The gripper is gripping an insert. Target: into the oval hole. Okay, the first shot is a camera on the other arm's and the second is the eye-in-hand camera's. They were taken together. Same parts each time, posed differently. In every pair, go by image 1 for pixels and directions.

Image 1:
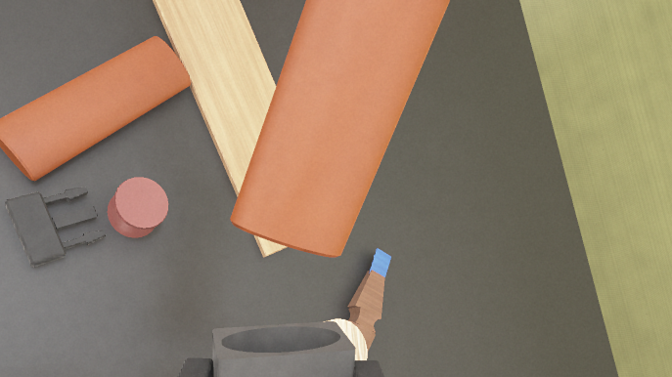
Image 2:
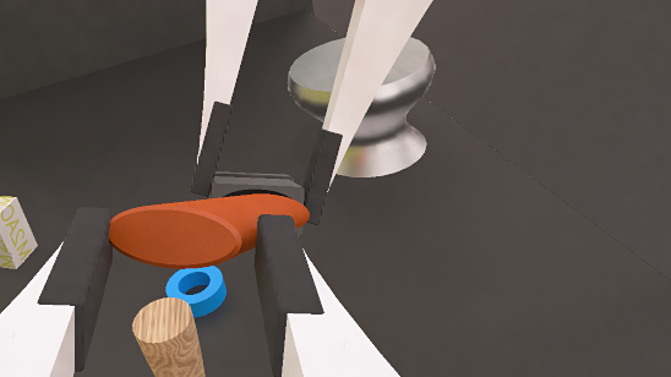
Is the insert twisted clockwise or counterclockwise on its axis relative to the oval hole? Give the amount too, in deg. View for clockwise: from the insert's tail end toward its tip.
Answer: 0.0 degrees

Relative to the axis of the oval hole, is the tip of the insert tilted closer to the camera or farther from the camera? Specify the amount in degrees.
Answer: 0.4 degrees closer

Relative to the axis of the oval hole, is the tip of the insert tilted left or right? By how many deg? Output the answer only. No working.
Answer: 19.1 degrees left
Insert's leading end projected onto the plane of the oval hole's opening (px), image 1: [283, 343]

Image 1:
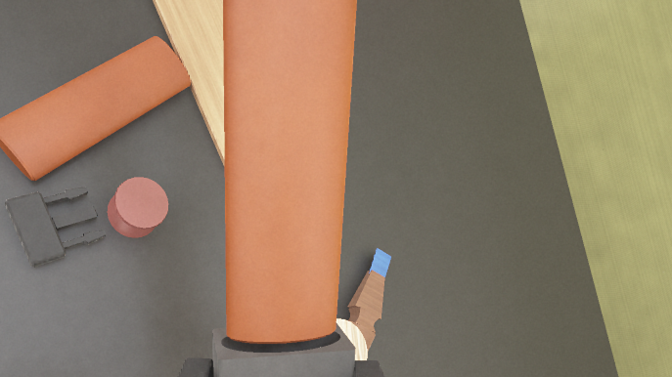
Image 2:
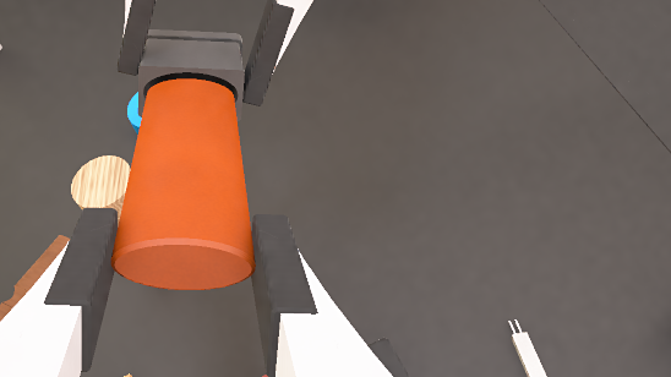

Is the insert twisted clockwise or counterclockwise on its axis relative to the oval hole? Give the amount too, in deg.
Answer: 0.0 degrees

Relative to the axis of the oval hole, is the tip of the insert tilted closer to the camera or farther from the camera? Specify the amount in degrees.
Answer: 0.0 degrees

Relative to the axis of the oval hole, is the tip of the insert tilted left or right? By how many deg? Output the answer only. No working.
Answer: 0.0 degrees
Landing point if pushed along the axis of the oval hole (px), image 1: [281, 338]
